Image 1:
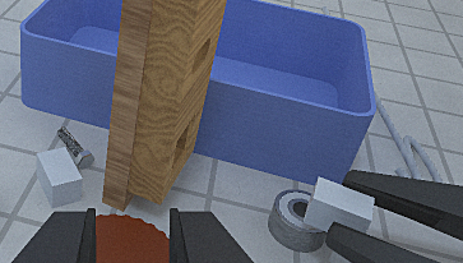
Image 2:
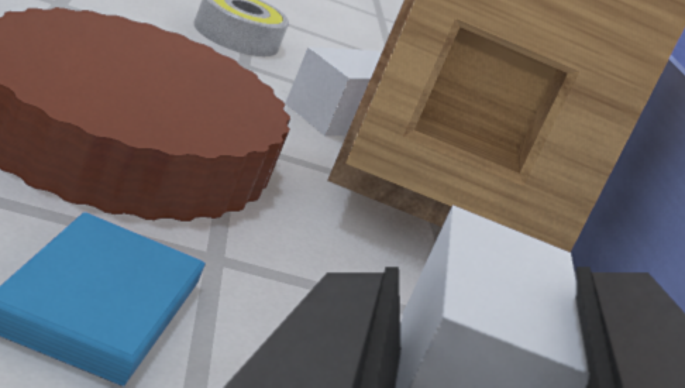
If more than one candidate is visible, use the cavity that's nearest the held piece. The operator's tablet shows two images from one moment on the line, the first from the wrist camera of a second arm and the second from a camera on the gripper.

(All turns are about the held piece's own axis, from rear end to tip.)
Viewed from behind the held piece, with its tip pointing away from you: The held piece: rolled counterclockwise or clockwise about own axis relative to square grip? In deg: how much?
24 degrees clockwise
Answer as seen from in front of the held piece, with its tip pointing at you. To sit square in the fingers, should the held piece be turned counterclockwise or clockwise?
Clockwise
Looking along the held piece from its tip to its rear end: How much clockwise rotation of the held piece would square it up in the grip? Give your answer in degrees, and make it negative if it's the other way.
+24
